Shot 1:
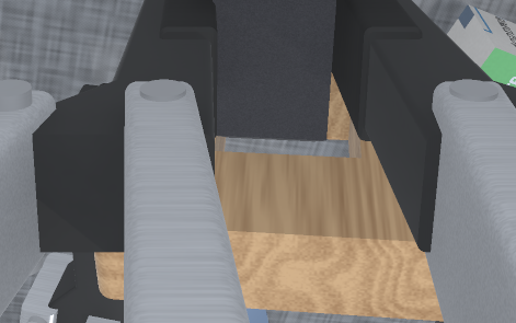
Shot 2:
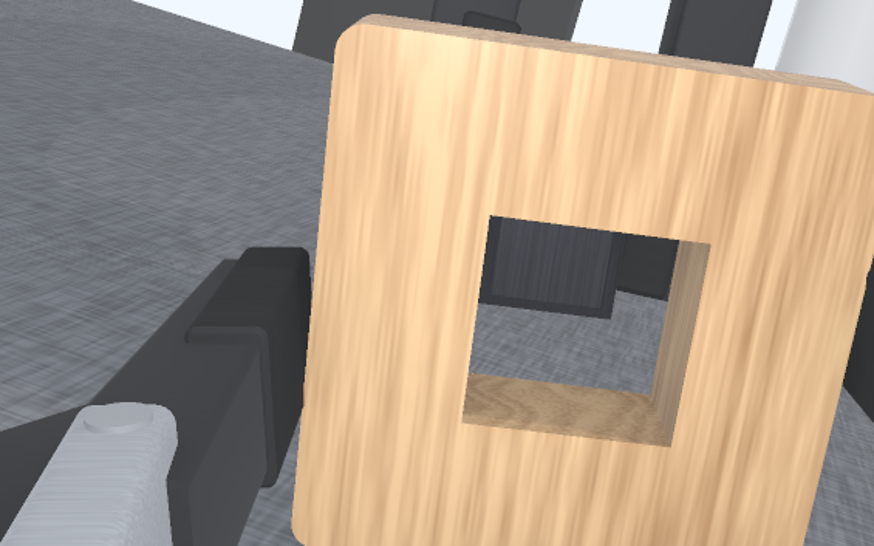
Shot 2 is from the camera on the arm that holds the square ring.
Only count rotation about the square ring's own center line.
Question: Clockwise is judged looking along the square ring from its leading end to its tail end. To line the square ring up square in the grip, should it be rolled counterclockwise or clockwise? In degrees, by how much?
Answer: 8° clockwise

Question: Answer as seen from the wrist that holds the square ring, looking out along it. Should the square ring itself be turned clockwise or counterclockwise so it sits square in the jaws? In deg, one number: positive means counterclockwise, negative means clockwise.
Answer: 8
